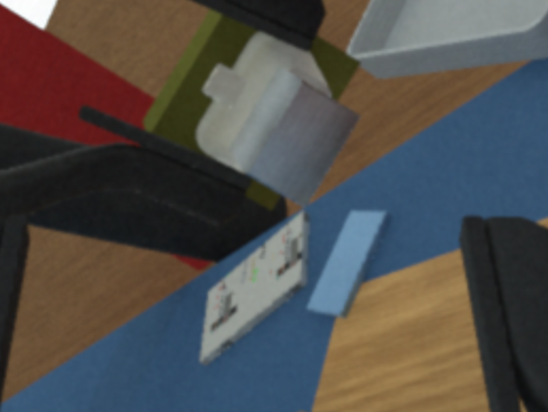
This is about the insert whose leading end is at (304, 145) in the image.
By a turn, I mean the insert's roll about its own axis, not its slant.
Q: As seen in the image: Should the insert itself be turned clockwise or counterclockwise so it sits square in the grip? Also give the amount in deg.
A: 7° counterclockwise
